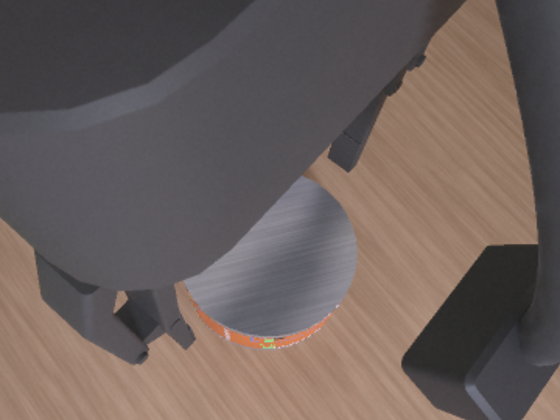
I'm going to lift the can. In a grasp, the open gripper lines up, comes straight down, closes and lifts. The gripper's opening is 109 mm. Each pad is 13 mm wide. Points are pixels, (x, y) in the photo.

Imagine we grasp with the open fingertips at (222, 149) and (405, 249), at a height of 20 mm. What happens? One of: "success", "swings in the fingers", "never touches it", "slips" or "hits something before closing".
slips
